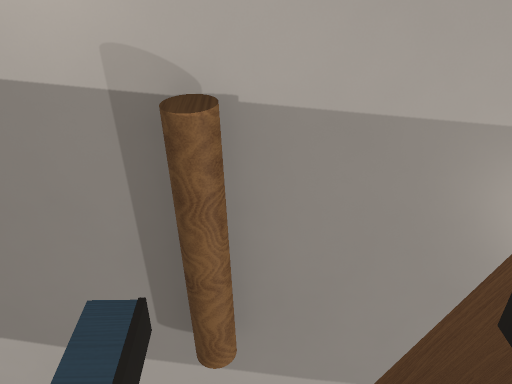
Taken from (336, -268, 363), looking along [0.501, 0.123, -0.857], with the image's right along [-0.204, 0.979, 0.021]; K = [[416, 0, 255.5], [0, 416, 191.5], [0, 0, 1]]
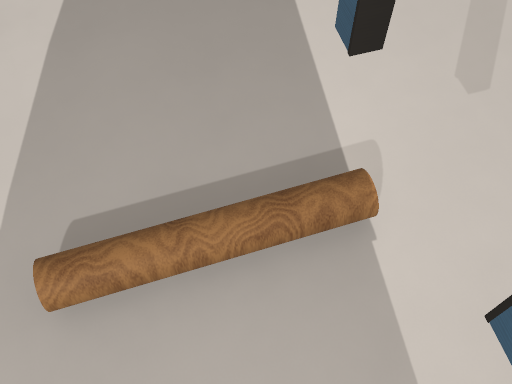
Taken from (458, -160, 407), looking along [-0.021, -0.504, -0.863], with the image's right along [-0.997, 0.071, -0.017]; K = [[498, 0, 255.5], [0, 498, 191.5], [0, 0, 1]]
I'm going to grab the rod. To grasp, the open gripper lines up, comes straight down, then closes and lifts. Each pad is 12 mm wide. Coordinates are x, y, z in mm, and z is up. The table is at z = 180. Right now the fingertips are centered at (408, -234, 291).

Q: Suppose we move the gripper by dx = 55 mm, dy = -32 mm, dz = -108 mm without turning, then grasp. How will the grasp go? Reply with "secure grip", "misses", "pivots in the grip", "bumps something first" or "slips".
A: secure grip

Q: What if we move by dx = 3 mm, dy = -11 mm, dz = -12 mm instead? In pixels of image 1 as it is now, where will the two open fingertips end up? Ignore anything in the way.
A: (114, 280) and (436, 276)

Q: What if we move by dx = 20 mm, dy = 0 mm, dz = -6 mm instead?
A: (148, 347) and (455, 342)
